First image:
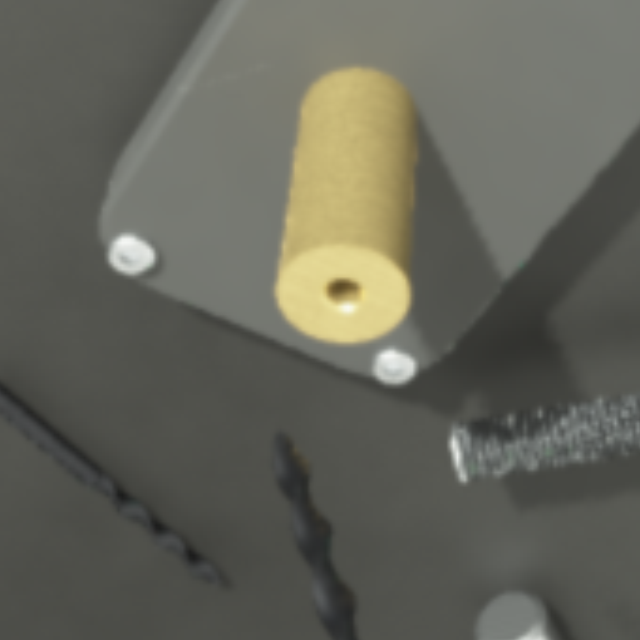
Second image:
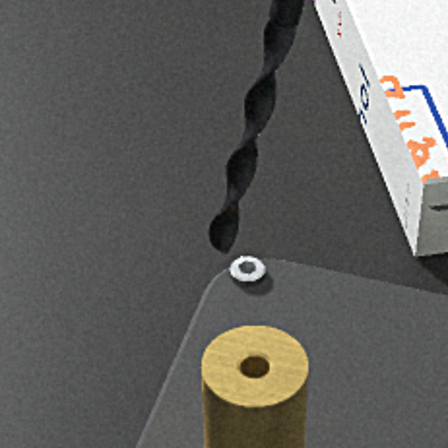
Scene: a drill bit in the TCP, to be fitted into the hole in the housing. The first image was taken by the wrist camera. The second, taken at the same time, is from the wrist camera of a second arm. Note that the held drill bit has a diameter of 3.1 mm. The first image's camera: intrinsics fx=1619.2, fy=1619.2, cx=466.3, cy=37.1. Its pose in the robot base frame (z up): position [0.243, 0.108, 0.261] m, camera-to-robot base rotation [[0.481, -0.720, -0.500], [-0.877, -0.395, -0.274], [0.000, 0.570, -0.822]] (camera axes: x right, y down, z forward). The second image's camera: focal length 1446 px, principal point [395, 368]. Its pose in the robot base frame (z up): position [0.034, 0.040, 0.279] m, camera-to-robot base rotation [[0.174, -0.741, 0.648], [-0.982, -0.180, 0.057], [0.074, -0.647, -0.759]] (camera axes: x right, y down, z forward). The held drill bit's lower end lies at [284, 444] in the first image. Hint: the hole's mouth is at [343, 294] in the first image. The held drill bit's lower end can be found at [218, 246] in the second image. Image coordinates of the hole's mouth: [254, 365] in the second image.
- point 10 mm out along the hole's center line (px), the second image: [255, 307]
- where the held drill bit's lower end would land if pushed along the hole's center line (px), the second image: [221, 363]
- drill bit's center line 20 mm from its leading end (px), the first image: [338, 612]
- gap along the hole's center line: 19.6 mm
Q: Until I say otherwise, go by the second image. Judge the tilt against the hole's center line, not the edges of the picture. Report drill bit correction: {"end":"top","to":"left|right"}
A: {"end":"top","to":"left"}
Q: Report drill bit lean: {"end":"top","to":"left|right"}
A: {"end":"top","to":"right"}
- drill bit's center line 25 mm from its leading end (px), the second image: [278, 36]
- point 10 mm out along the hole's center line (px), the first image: [336, 372]
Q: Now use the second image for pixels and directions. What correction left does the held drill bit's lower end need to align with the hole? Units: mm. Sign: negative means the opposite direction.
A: -3.9
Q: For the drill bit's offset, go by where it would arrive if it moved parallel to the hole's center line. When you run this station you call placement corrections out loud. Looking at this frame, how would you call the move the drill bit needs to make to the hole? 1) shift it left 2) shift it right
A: 2
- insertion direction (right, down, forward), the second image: [-0.07, 0.65, 0.76]
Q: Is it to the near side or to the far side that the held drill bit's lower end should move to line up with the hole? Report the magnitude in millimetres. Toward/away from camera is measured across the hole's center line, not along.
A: near side, 0.3 mm
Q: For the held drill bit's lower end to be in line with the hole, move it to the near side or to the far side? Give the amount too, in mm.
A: near side, 0.3 mm
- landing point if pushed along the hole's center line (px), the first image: [303, 285]
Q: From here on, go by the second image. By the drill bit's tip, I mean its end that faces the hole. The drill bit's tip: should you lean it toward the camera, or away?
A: away
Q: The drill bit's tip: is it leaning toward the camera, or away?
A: toward
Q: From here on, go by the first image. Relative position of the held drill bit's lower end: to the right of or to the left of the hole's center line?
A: left
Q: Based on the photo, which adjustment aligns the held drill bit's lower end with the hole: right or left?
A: right
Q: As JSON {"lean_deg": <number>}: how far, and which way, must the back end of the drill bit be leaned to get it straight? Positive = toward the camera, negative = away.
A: {"lean_deg": -11}
